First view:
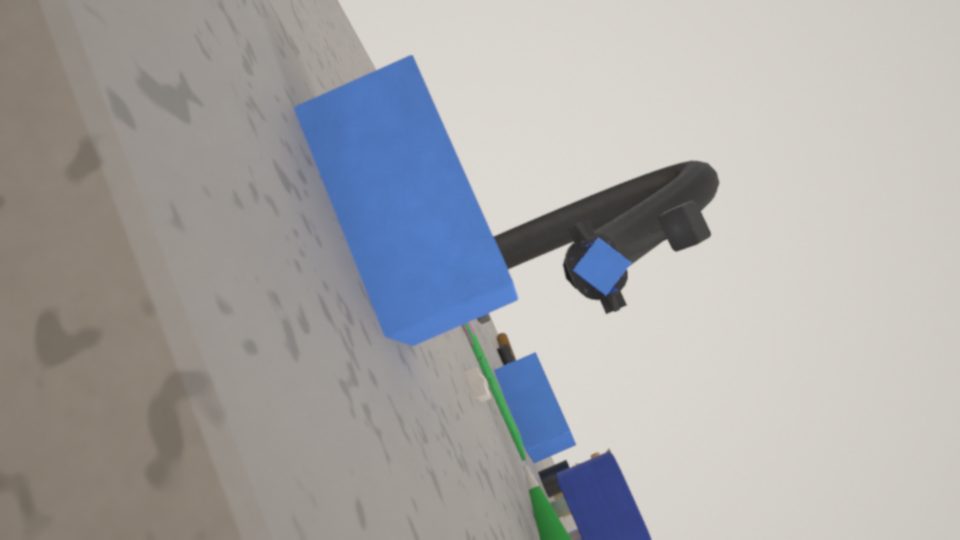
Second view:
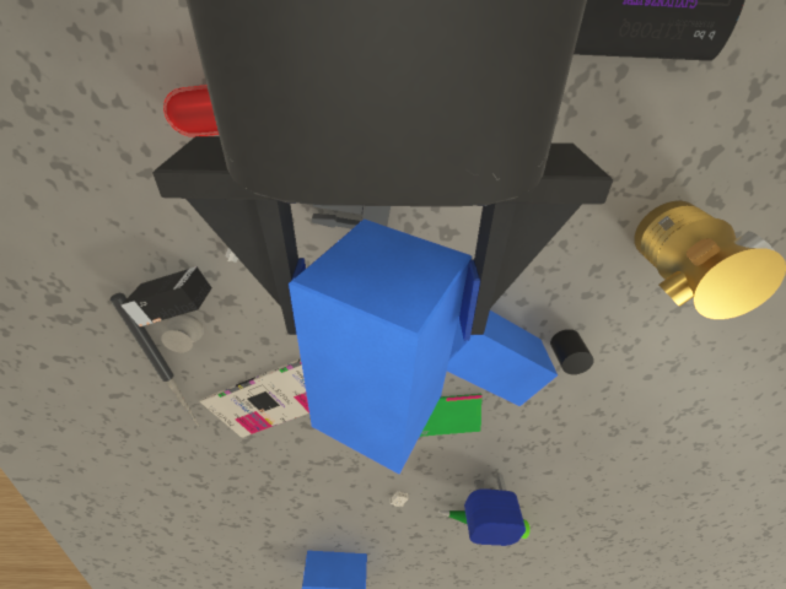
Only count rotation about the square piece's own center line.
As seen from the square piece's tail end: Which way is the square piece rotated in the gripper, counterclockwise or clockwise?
clockwise
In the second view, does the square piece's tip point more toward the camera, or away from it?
away
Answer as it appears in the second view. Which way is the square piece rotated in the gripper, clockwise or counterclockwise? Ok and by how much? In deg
clockwise, 29°
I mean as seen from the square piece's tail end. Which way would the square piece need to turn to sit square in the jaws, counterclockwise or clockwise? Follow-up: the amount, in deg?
counterclockwise, 29°
